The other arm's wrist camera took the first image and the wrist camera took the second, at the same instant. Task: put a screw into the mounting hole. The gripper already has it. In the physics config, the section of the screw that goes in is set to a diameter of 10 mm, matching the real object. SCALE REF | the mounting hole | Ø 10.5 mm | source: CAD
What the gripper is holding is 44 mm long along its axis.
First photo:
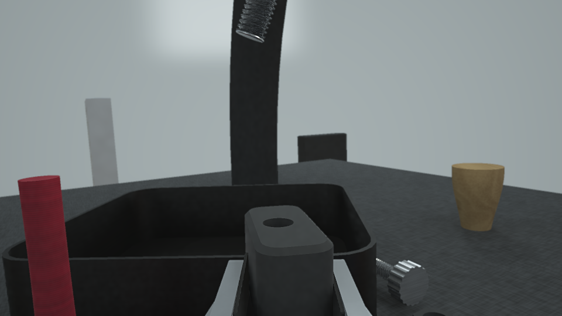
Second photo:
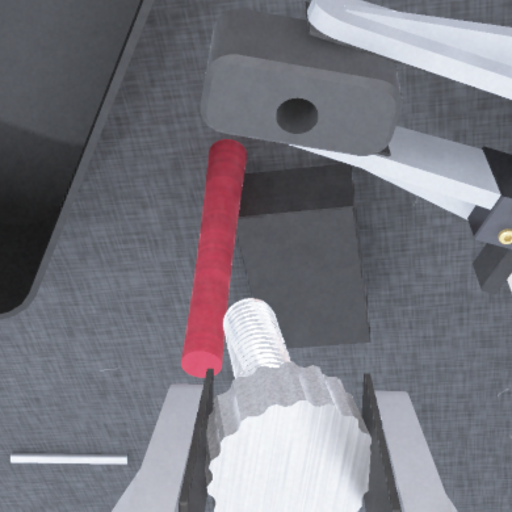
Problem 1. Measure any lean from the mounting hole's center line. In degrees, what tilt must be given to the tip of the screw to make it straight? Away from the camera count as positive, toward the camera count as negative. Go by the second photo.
-19°
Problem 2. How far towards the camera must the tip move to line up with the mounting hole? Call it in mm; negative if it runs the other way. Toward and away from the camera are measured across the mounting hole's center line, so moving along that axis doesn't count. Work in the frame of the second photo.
6
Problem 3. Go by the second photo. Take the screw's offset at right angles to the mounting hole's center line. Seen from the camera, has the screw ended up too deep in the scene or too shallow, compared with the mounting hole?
Too deep
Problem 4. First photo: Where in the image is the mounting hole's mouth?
(278, 222)
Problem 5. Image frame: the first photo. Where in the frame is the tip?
(249, 37)
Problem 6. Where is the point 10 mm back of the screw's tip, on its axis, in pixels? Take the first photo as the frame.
(259, 7)
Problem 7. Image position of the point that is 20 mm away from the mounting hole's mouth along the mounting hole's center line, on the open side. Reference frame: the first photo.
(276, 163)
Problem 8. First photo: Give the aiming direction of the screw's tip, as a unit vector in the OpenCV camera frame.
[-0.34, 0.92, 0.18]
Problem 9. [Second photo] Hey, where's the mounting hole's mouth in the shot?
(297, 116)
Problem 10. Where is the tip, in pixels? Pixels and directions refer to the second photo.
(248, 320)
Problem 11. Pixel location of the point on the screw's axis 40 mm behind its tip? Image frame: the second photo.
(288, 458)
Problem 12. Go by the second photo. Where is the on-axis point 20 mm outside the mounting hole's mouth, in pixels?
(297, 165)
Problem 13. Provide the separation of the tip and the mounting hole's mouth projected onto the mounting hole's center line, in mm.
61 mm
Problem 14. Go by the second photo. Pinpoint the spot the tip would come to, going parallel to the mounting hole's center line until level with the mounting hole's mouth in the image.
(260, 134)
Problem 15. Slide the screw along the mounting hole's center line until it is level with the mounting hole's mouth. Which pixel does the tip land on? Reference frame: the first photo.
(254, 217)
